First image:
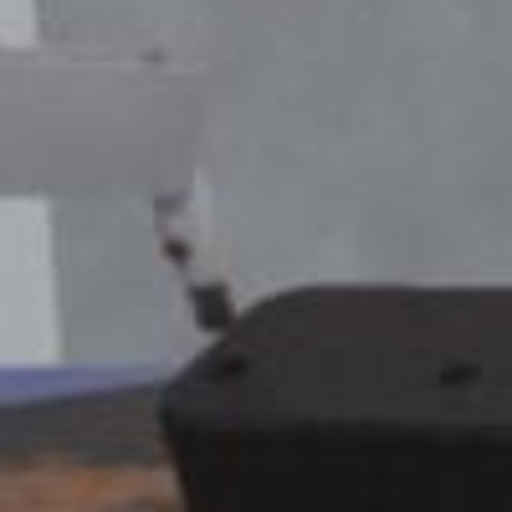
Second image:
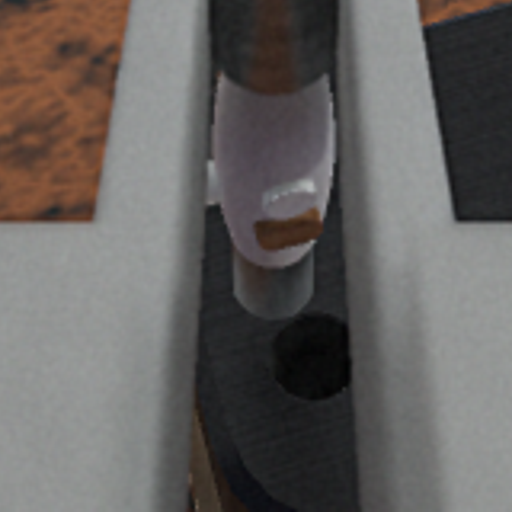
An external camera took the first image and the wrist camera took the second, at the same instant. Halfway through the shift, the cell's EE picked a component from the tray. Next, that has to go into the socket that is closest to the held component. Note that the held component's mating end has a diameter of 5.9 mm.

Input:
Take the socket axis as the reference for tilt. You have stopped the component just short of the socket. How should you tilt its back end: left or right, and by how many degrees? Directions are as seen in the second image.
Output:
Left, 4.0°
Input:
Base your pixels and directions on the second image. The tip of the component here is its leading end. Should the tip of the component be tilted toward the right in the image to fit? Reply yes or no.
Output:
yes
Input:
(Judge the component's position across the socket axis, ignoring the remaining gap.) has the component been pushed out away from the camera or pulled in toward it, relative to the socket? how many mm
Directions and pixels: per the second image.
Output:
pushed out away from the camera, 2.8 mm
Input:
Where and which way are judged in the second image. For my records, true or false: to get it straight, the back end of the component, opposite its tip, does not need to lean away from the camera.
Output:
False
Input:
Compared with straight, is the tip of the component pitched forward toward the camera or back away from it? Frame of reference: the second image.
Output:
The tip is pitched back away from the camera.
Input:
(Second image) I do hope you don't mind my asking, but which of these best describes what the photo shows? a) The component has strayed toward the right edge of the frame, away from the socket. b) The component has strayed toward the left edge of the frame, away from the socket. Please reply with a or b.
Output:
b
